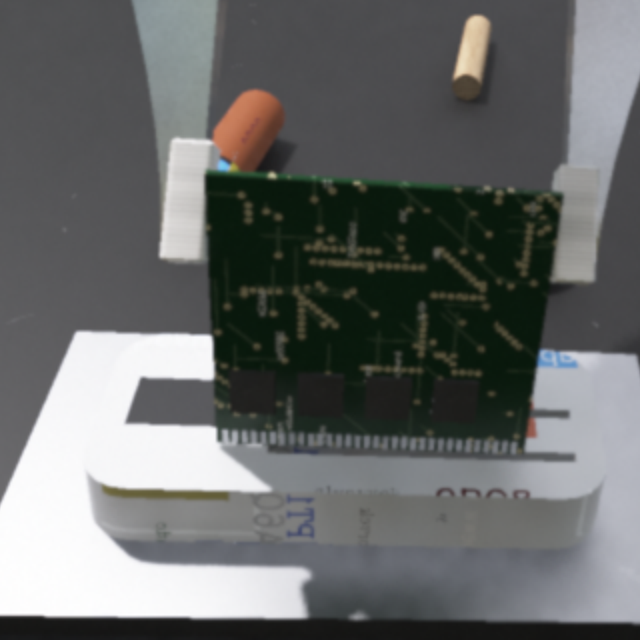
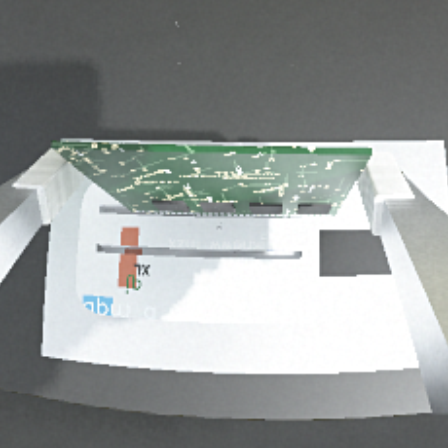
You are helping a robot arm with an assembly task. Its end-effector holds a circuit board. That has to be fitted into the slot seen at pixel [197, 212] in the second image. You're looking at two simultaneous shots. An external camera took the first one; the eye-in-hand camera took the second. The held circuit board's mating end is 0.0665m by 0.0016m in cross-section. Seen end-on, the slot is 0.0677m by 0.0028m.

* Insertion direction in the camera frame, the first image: [-0.11, 0.85, 0.51]
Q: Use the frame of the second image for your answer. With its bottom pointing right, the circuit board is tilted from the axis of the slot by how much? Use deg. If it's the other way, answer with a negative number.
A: 0.0
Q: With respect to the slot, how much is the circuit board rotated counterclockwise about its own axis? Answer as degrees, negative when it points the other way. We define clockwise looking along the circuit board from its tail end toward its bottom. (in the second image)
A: -0.6
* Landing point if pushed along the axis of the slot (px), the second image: (232, 214)
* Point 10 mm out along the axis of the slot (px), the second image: (193, 206)
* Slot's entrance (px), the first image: (424, 453)
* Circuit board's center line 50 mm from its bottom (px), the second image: (215, 173)
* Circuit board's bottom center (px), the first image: (372, 446)
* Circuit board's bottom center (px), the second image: (232, 213)
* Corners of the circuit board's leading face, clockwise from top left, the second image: (135, 207), (331, 212), (331, 216), (135, 212)
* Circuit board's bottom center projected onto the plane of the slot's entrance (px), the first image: (372, 450)
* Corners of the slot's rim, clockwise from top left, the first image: (268, 443), (574, 453), (576, 462), (267, 453)
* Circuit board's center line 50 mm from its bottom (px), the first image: (382, 262)
